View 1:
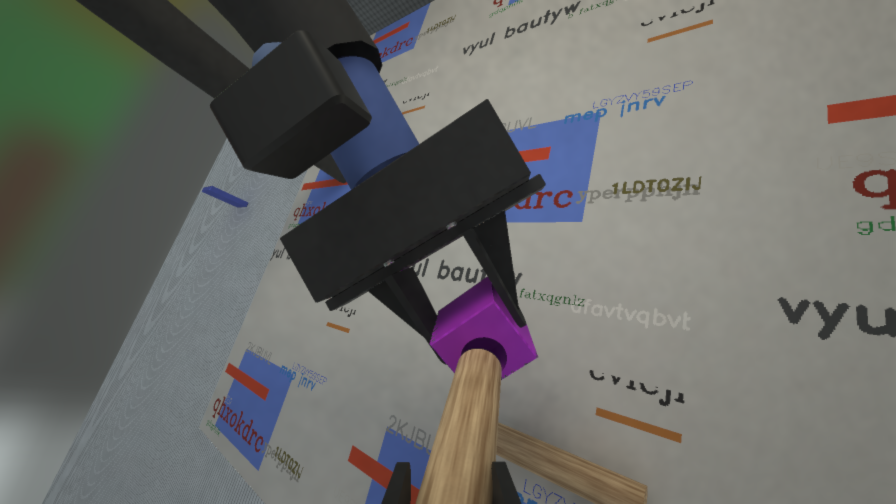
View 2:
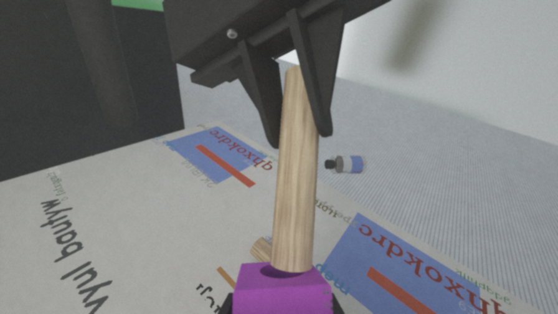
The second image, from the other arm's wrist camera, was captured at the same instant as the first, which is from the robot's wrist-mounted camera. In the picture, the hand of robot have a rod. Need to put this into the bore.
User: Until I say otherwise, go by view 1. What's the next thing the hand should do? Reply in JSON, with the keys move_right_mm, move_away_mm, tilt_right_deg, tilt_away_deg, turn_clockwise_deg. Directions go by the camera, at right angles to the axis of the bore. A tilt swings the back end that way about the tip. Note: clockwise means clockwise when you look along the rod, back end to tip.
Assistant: {"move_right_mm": 2.2, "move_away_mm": -4.1, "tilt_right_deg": 7, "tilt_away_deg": 0, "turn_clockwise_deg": 0}
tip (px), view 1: (479, 368)
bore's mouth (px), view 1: (483, 358)
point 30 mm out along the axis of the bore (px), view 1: (485, 403)
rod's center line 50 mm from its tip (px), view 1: (462, 461)
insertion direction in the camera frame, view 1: [0.07, -0.24, 0.97]
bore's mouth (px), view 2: (282, 269)
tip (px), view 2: (290, 263)
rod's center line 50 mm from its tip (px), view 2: (298, 158)
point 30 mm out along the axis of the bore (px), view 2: (281, 202)
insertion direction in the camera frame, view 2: [0.02, 0.98, -0.19]
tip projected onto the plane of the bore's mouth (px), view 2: (291, 267)
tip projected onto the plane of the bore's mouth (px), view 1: (479, 366)
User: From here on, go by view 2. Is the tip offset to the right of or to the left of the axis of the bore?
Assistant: right
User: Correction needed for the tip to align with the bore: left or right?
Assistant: left
